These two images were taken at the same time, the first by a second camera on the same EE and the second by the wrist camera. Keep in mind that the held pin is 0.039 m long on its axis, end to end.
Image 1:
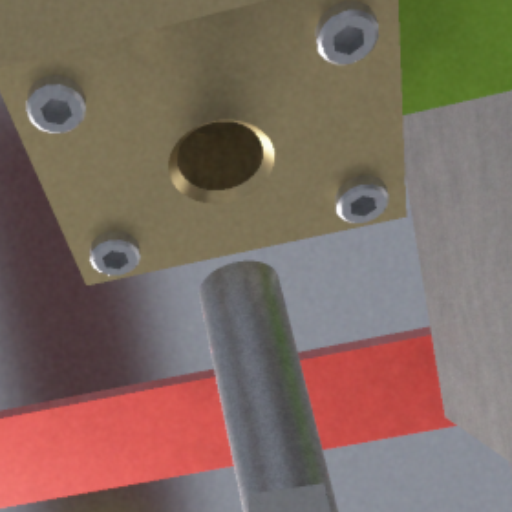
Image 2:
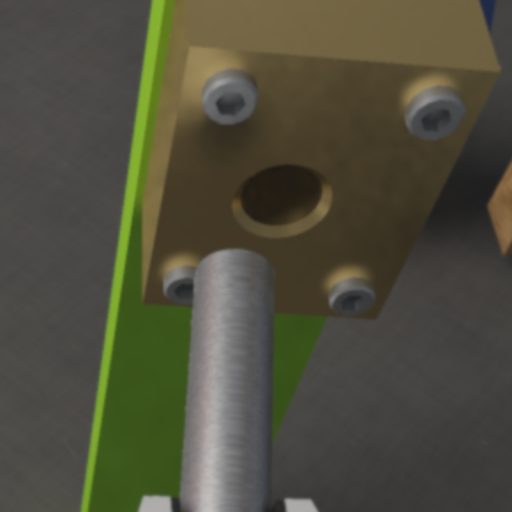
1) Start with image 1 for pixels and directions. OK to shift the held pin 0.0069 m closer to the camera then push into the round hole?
Not yet. Tilt the held pin's tail end 4.0° left and 4.0° closer to the camera, pivoting on its leading end. Then make that move, and slide it straight in.
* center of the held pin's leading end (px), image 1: [238, 287]
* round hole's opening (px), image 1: [221, 163]
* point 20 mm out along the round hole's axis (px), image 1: [238, 290]
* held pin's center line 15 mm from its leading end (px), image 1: [263, 394]
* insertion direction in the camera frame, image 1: [-0.07, -0.85, 0.52]
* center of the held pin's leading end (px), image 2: [234, 275]
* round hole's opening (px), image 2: [281, 202]
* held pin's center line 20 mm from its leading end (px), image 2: [228, 417]
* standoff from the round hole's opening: 0.0135 m
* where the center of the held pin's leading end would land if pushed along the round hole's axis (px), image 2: [229, 195]
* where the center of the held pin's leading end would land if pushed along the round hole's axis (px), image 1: [227, 206]
